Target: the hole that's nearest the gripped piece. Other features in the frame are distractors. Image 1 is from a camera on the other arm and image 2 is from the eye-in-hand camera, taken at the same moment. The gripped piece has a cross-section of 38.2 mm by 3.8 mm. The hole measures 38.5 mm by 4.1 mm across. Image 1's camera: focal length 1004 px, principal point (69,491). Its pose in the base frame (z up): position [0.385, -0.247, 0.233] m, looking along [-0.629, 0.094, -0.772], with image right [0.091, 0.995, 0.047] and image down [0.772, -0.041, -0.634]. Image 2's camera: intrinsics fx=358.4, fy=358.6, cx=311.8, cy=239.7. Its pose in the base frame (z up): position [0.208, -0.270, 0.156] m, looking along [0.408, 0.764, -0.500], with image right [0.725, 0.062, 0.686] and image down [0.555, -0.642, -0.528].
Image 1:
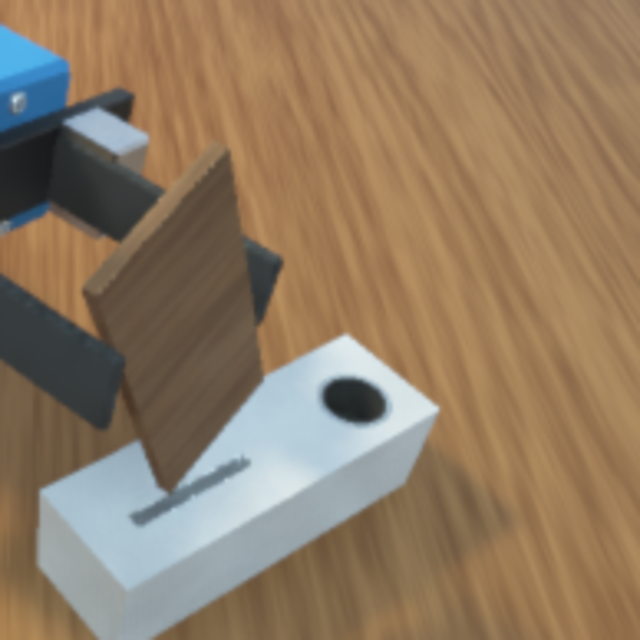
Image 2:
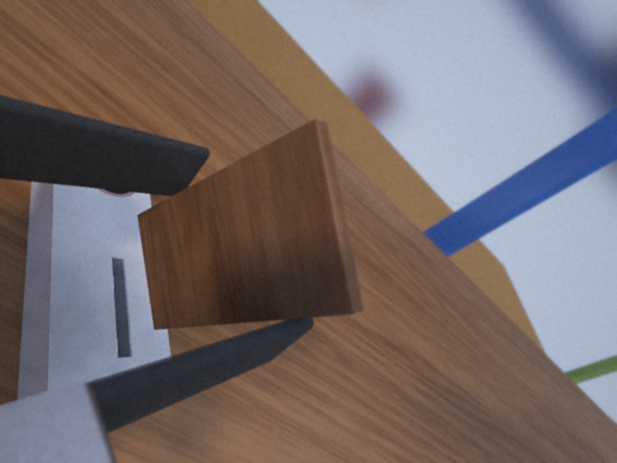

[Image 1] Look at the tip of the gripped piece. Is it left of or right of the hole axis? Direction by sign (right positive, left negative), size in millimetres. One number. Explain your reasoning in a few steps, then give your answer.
Tip at (211,433), hole at (192,489)
Gap along the axis ≈ 21.4 mm
Pushed straight in, it lands at (198,489)
Its miss has a component of 6.6 px right
Scale that way ≈ 3.86 px/mm
Offset = 6.6 / 3.86 = 1.7 mm
Answer: 1.7

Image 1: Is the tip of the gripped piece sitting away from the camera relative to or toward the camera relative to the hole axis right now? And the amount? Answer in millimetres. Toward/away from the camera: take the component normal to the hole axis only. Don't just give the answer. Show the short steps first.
Image 1: tip at (211,433), hole at (192,489)
Image 2: tip at (150,271), hole at (121,303)
Let g be the gap along the axis, d the offset away from image 1's camera, and s the offset to the right in image 1
s ≈ 1.7 mm
In image 1 it looks 14.4 mm out along the axis: 0.65 g + 0.76 d = 14.4
In image 2 it looks -0.4 mm across the axis (right is positive): -0.99 d + 0.15 s = -0.4
Solving: g = 21.4 mm, d = 0.7 mm
Answer: away, 0.7 mm

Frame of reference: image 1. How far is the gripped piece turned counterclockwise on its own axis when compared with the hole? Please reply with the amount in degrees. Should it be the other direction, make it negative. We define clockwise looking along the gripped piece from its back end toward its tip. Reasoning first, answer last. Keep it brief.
Across its tip, its midline runs from (163,491) to (258,377)
Matched to the hole, that would run from (151,481) to (270,385)
So it's rolled about 12° counterclockwise
Answer: 12

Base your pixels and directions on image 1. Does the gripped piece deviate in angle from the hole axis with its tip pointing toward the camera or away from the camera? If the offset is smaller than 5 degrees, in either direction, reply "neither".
away

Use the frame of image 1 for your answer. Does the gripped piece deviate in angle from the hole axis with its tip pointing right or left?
right
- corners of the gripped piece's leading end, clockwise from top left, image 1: (252,373), (264,380), (169,495), (157,487)
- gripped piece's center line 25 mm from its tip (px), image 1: (197,378)
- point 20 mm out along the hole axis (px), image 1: (203,437)
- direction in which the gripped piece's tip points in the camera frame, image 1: [0.25, 0.44, 0.86]
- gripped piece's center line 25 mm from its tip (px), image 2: (191,258)
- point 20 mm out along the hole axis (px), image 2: (146,277)
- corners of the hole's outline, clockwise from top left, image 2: (112,257), (123,258), (131,356), (118,357)
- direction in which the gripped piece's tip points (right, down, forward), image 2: [-0.75, 0.20, 0.63]
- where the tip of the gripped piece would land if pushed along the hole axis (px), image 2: (123,299)

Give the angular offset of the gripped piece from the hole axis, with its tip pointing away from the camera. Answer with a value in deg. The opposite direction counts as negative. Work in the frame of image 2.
16

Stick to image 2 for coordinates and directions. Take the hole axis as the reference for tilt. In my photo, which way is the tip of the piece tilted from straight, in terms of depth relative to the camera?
Away from the camera
